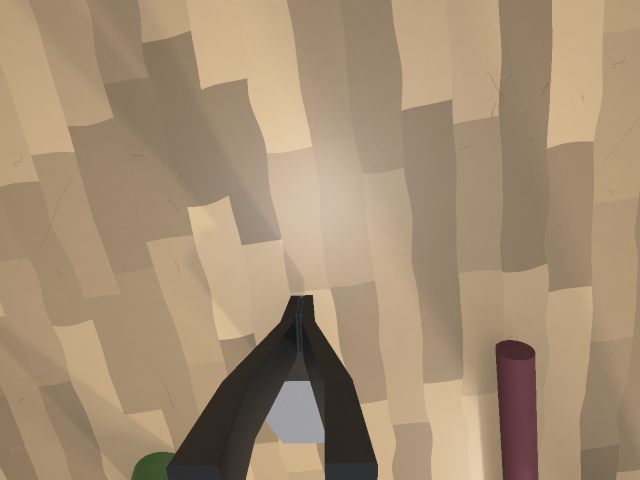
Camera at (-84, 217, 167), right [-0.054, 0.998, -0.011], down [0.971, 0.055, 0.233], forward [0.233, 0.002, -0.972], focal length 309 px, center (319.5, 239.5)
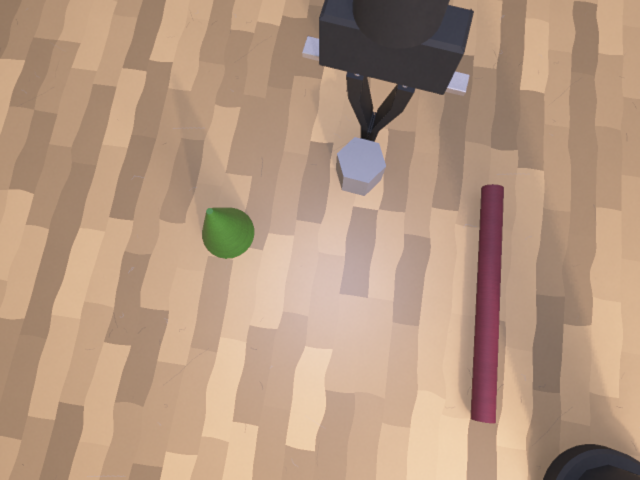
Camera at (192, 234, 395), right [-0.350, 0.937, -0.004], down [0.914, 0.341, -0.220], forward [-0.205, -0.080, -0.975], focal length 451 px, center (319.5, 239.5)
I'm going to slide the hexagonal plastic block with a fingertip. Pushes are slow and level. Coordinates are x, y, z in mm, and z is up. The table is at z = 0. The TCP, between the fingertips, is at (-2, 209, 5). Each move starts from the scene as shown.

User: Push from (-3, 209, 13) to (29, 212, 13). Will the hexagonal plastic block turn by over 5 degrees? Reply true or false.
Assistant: false

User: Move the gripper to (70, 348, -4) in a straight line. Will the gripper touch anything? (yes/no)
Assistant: yes

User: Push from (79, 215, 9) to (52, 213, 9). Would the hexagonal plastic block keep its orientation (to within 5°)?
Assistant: Yes.

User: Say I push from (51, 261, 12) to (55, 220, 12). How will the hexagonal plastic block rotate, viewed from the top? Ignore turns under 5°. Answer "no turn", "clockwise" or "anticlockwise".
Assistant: clockwise

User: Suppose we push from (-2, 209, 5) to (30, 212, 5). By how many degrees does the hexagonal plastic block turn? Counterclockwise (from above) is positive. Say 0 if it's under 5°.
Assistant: 0

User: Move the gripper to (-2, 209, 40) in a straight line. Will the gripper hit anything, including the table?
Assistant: No.
